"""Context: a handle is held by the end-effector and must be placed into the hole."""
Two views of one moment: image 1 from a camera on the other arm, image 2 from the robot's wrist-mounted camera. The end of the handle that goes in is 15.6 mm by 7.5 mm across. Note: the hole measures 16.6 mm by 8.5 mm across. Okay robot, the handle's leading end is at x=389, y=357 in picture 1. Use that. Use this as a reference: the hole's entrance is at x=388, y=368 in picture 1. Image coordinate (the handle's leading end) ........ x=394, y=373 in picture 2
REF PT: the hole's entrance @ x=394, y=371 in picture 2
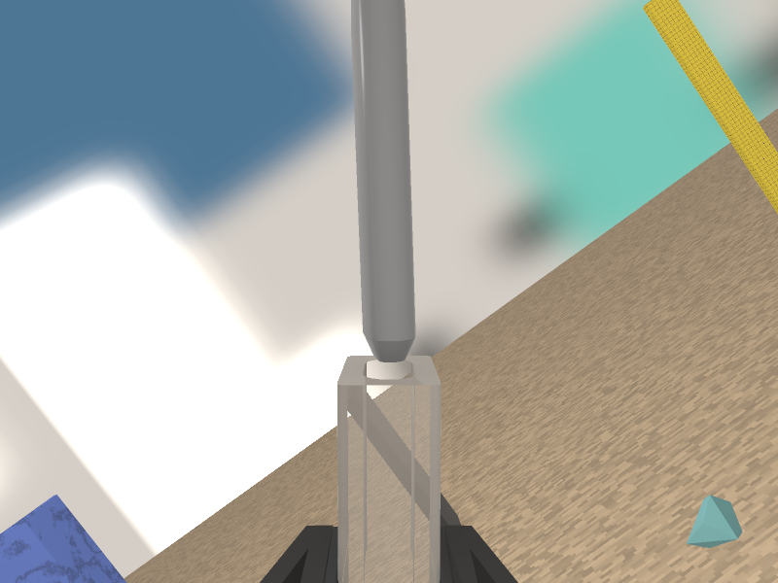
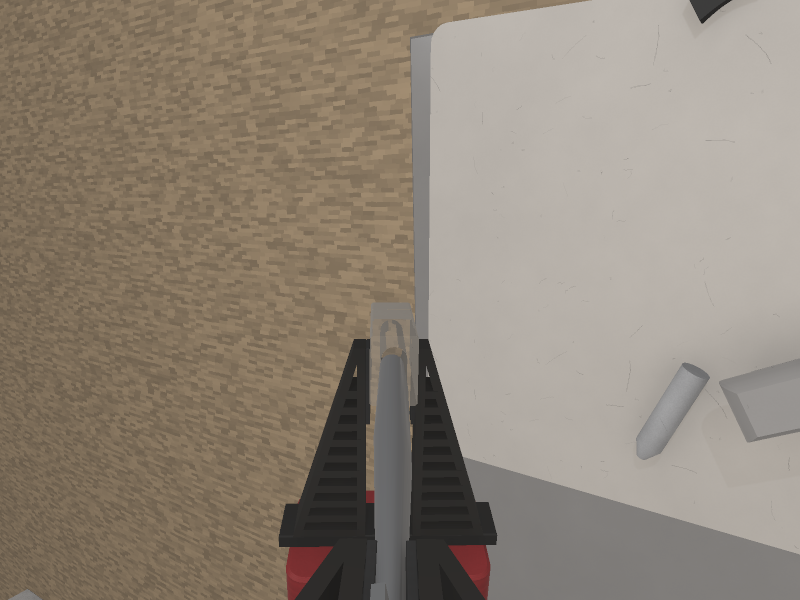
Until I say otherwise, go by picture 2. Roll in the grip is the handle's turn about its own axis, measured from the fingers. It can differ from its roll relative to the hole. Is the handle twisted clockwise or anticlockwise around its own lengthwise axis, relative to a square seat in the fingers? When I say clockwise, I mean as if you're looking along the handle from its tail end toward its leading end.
Anticlockwise
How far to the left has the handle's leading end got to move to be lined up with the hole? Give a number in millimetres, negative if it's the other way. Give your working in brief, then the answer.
Leading end at x=394, y=373, hole at x=394, y=371
Gap along the axis ≈ 1.9 mm
Pushed straight in, it lands at x=394, y=371
Its miss has a component of 0.0 px to the right
Scale that way ≈ 3.07 px/mm
Offset = 0.0 / 3.07 = 0.0 mm
Final answer: 0.0
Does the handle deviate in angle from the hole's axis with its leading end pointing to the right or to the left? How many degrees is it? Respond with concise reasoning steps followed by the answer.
Leading end at x=394, y=373
50 mm back along its center line: x=393, y=444
If it were straight, that would be at x=400, y=443
The difference has a component of 7.3 px to the left
At about 4.16 px/mm, that's 7.3 / 4.16 = 1.8 mm
Its tail end leans asin(1.8 / 50) = 2° that way, so its leading end points to the right
Final answer: Right, 2°
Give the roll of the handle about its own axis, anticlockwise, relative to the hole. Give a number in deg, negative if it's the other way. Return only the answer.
11
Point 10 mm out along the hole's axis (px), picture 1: x=388, y=310
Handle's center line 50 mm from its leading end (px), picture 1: x=378, y=56
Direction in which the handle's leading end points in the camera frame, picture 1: [0.04, 1.00, 0.08]
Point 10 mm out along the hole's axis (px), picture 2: x=394, y=382
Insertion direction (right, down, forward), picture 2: [-0.04, -0.22, 0.97]
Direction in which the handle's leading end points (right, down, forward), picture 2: [0.00, -0.22, 0.98]
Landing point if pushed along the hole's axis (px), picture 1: x=389, y=368
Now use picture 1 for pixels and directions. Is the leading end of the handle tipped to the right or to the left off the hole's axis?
Right
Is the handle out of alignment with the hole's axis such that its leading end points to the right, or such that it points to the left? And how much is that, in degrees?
Right, 2°
